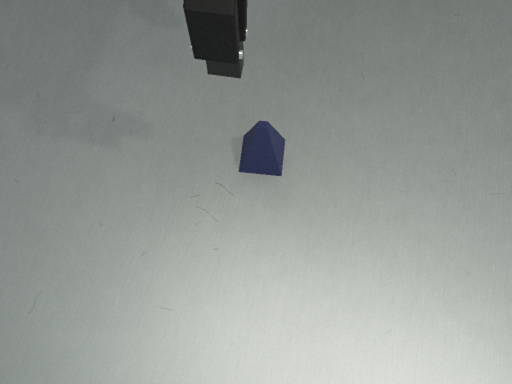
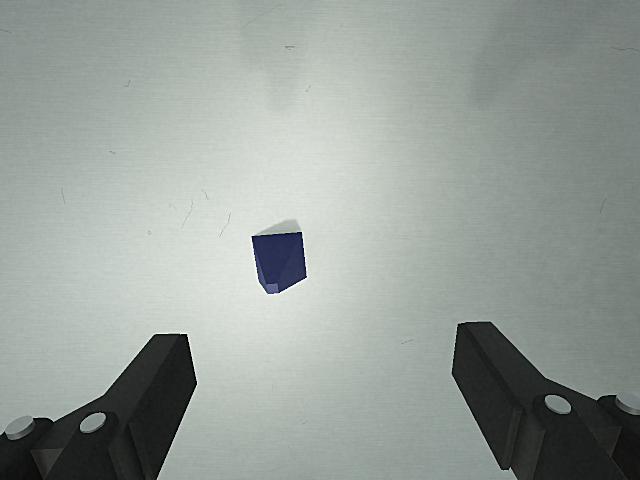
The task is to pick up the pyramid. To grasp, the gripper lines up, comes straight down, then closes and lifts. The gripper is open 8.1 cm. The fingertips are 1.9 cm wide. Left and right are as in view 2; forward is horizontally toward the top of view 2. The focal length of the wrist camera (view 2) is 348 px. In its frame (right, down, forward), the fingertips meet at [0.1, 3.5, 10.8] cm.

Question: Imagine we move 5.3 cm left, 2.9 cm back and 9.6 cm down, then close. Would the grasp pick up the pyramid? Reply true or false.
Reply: true

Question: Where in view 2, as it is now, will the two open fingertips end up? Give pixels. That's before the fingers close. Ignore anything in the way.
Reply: [161, 290] and [297, 284]

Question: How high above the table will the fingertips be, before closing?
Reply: 2.7 cm

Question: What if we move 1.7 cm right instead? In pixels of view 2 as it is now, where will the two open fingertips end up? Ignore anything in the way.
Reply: [246, 358] and [507, 348]

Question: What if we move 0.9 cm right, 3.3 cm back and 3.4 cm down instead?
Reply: [248, 367] and [434, 360]

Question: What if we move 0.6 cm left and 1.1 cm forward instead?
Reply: [166, 329] and [437, 318]

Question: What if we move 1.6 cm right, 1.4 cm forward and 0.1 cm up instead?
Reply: [240, 321] and [517, 310]

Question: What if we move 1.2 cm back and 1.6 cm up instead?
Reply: [179, 433] and [470, 421]

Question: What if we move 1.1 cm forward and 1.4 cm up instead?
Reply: [170, 359] and [478, 347]

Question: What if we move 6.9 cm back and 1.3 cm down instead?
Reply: [224, 473] and [419, 465]
